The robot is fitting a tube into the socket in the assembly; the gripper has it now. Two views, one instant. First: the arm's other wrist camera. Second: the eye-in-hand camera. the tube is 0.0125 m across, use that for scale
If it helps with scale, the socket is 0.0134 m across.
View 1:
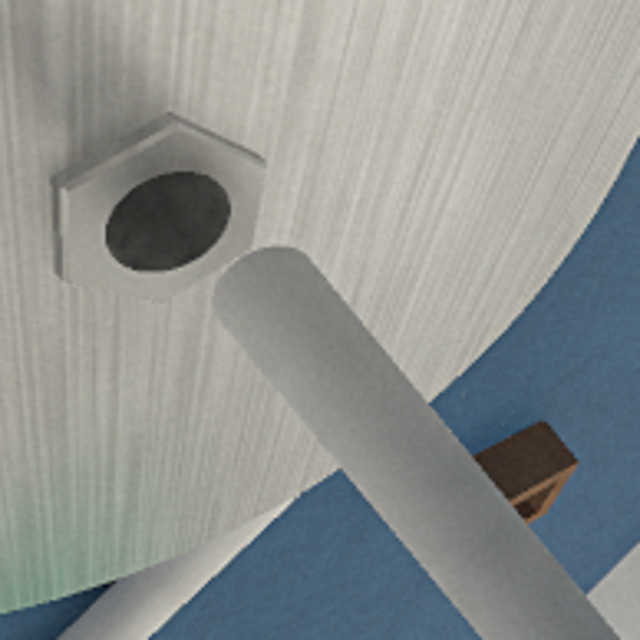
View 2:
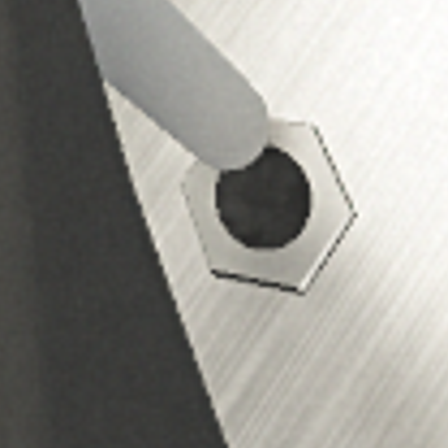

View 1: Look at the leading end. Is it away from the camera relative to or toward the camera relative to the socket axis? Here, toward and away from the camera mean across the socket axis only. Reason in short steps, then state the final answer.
View 1: leading end at (265, 289), socket at (170, 224)
View 2: leading end at (224, 121), socket at (262, 196)
Let g be the gap along the axis, d the offset away from view 1's camera, and s the offset to the right in view 1
s ≈ 3.2 mm
In view 1 it looks 9.2 mm out along the axis: 0.83 g + 0.56 d - 0.01 s = 9.2
In view 2 it looks 3.2 mm across the axis (right is positive): 0.75 d - 0.66 s = 3.2
Solving: g = 6.3 mm, d = 7.1 mm
So: Away
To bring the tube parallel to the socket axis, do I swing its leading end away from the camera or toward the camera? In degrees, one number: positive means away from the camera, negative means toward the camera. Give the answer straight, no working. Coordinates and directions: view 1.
-4
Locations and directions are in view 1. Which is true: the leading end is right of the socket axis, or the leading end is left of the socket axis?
Right
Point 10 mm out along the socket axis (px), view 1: (238, 303)
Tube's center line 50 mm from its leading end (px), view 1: (545, 630)
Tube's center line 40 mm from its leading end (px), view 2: (103, 8)
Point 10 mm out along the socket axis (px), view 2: (235, 167)
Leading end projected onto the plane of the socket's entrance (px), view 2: (241, 140)
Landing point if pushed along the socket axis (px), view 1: (226, 243)
